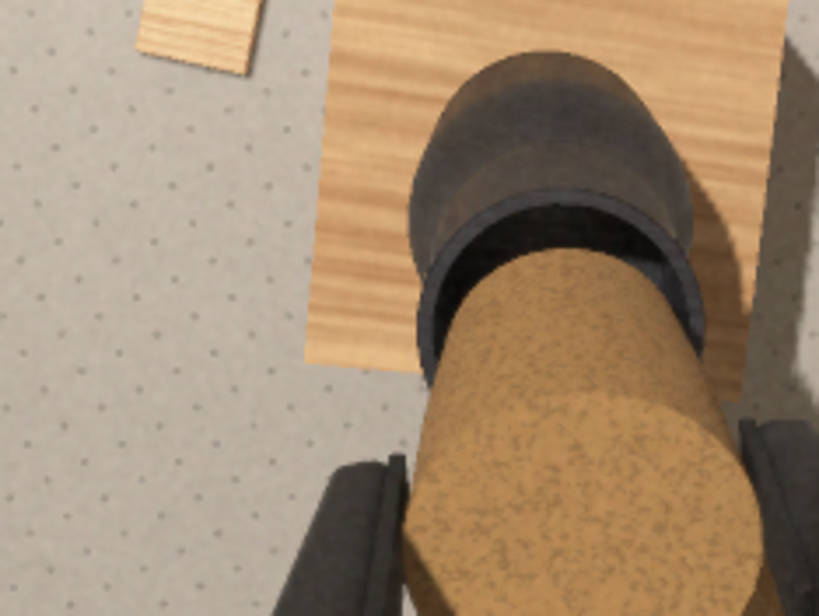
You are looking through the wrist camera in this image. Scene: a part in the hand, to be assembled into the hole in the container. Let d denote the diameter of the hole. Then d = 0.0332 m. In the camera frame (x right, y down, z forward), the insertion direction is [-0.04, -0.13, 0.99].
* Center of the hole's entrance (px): [561, 330]
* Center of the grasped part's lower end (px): [564, 356]
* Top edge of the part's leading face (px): [565, 248]
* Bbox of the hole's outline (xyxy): [432, 203, 689, 455]
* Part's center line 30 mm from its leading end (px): [577, 496]
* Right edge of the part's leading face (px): [681, 354]
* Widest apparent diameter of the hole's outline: 258 px
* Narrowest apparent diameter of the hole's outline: 249 px
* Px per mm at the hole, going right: 7.8
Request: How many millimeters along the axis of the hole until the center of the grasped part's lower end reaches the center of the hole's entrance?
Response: Unclear when looking along the axis: about 2 to 23 mm. A side view would settle it.
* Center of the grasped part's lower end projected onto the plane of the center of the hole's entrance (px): [561, 330]
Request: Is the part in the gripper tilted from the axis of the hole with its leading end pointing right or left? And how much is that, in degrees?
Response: Left, 1°
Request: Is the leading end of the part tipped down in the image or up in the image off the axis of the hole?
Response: Up
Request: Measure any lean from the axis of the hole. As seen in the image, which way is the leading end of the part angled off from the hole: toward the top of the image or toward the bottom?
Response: top
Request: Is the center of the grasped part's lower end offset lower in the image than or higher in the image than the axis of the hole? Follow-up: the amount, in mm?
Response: 0.0 mm
